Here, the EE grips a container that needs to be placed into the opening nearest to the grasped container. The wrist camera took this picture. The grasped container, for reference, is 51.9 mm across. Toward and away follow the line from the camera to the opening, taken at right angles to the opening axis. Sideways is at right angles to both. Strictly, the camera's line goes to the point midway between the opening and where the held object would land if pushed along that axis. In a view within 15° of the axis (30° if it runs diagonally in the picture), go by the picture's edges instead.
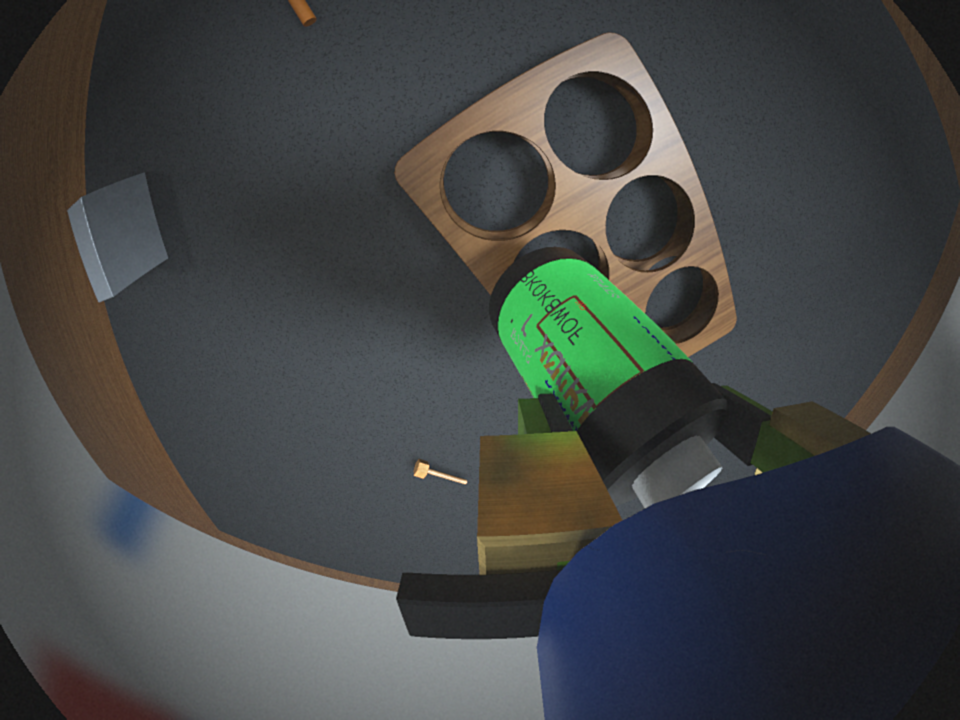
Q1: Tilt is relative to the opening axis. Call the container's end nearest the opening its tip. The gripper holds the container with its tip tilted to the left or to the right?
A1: The tip is tilted to the left.
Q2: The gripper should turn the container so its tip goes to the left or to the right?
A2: So the tip goes to the right.
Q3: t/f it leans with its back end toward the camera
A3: false
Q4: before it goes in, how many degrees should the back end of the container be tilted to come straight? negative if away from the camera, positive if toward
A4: +14°
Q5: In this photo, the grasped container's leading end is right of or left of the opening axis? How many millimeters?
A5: Left, 13 mm
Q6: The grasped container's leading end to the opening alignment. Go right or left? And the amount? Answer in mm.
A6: Right, 13 mm
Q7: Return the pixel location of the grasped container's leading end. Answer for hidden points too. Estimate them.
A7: (540, 296)
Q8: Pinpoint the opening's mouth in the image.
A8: (561, 279)
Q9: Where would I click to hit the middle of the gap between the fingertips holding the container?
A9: (634, 411)
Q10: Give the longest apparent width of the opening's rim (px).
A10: 101 px
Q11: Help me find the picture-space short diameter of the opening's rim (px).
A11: 92 px
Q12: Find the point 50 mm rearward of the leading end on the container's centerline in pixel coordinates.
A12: (600, 370)
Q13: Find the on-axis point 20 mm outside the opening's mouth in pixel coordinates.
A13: (569, 296)
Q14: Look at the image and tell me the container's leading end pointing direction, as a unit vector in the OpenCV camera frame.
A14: [-0.31, -0.66, 0.69]
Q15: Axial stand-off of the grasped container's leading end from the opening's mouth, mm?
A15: 20 mm
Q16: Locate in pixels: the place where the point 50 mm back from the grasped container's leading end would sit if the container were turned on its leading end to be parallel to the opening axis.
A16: (562, 362)
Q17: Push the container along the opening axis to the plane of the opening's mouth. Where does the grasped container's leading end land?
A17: (534, 279)
